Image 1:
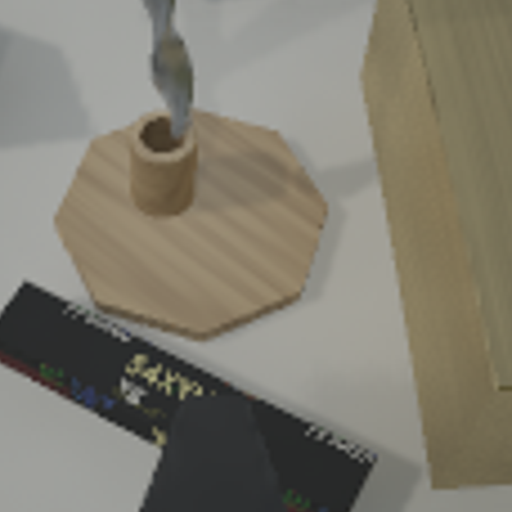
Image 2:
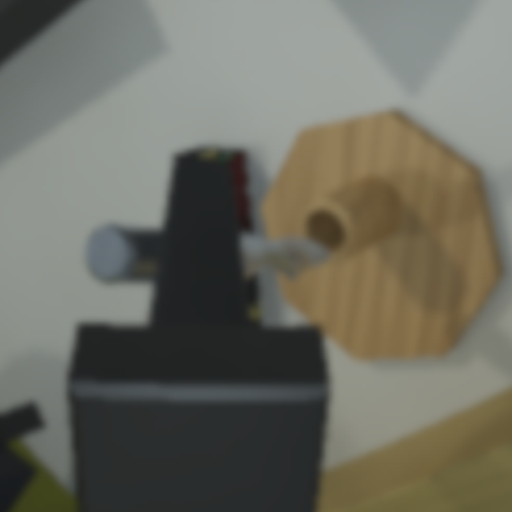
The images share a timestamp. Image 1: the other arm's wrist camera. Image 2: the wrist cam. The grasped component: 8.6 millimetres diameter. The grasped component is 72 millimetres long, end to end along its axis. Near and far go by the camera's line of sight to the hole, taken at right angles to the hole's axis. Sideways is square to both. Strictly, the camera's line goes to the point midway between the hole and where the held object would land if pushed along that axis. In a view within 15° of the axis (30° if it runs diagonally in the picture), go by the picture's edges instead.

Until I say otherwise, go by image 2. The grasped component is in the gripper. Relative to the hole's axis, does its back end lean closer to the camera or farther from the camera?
Closer
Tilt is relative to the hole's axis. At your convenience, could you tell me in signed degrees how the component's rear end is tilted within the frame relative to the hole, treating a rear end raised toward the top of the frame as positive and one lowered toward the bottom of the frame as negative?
+11°
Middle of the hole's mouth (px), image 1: (163, 135)
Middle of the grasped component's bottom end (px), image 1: (181, 125)
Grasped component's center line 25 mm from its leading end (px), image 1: (161, 17)
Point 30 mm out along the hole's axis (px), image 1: (163, 35)
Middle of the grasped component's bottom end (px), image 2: (311, 259)
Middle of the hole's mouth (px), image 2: (324, 231)
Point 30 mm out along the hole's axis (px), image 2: (233, 274)
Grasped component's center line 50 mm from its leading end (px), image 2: (185, 256)
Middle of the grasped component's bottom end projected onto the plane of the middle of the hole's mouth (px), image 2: (326, 251)
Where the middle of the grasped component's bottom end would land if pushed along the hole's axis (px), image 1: (181, 142)
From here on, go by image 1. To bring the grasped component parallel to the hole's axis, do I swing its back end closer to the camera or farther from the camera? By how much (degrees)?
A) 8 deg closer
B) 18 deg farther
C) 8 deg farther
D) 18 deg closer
D
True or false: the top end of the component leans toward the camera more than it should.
False
